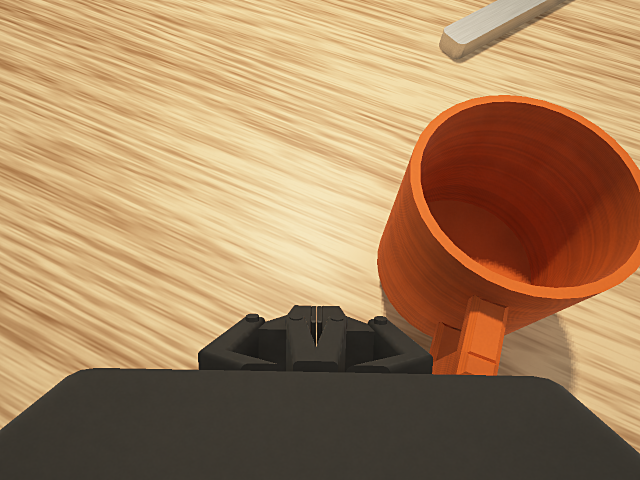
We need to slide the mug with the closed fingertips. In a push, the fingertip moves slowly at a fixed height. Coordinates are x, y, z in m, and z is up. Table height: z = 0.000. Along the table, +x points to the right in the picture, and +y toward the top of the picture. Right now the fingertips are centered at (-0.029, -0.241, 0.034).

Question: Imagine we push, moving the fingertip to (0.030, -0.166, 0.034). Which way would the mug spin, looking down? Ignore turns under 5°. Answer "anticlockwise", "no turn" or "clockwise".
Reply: clockwise
